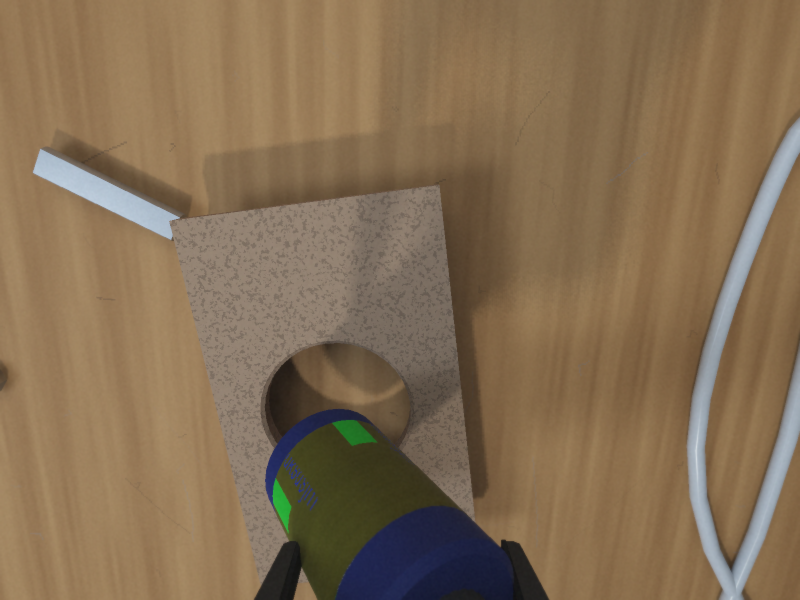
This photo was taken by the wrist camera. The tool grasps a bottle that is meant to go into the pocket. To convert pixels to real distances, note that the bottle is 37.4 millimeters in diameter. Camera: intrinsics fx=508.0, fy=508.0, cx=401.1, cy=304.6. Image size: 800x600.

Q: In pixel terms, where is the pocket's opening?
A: (337,413)
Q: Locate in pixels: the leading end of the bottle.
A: (324,463)
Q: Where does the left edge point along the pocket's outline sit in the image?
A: (265,396)
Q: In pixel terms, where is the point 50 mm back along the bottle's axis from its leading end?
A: (405,573)
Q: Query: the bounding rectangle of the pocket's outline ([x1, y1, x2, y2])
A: [264, 344, 410, 477]
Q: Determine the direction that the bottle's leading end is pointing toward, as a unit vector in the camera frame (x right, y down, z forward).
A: [-0.49, -0.23, 0.84]
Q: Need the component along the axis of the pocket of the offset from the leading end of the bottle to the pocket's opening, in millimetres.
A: 11 mm
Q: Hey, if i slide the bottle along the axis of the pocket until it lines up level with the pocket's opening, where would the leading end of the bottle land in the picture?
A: (329,443)
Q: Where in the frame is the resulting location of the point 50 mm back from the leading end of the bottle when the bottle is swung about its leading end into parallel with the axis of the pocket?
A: (289,598)
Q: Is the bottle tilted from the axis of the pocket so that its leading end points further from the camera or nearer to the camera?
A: further
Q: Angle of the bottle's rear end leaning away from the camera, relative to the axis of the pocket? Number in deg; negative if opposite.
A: -8
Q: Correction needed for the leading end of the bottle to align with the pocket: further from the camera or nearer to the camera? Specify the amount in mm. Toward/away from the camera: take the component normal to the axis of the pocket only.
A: nearer, 11 mm
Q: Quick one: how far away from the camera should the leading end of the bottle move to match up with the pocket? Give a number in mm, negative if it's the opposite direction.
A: -11
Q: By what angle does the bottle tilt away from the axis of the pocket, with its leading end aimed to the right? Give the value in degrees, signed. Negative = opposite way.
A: -28
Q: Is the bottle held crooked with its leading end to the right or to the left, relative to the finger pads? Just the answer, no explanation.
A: left
